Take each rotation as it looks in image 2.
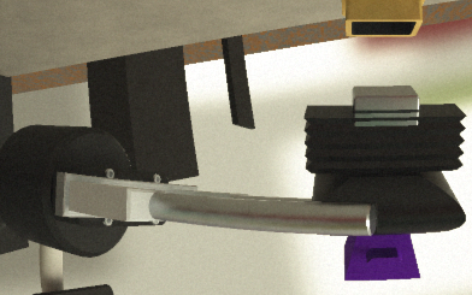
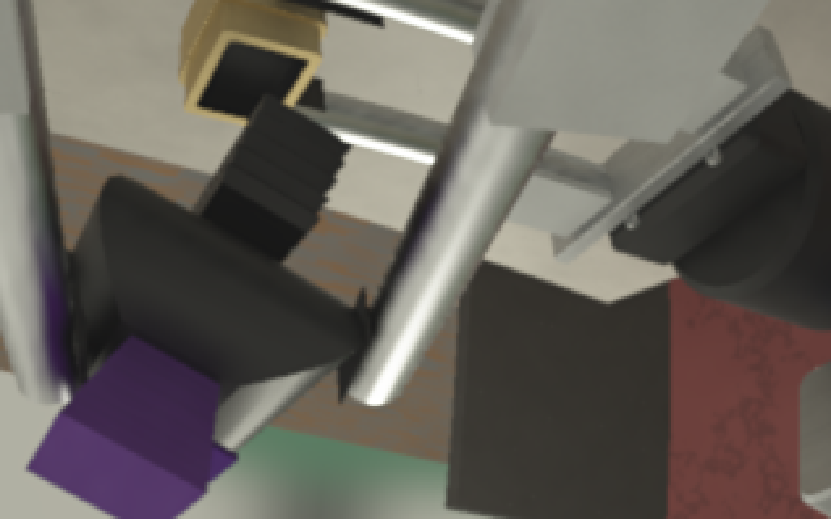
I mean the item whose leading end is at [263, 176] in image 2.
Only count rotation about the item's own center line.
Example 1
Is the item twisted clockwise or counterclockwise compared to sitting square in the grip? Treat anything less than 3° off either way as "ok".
clockwise
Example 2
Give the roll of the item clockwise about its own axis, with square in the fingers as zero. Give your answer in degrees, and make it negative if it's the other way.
18
